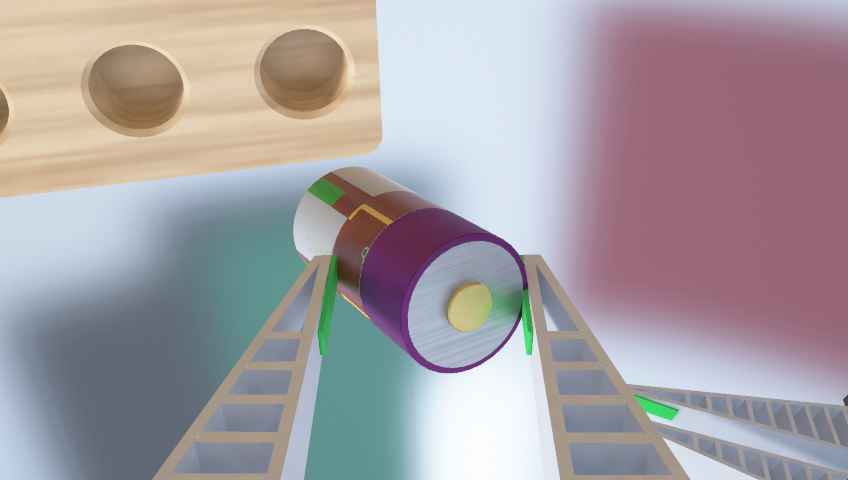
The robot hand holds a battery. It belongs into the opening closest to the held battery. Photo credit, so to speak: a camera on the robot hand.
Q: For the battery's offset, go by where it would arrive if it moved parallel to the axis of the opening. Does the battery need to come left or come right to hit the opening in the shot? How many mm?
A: Left, 1.4 mm

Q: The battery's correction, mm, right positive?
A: -1.4 mm

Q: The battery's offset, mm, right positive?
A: 1.4 mm

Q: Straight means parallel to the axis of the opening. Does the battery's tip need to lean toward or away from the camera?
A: It needs to lean toward the camera.

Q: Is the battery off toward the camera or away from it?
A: toward

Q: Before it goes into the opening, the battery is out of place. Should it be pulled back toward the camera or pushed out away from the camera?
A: Pushed out

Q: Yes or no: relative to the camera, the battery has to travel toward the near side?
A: No

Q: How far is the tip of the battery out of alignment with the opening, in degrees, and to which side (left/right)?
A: 19 degrees, left

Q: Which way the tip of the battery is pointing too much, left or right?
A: It points too much to the left.

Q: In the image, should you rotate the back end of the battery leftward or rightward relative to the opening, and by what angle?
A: Leftward, 19°
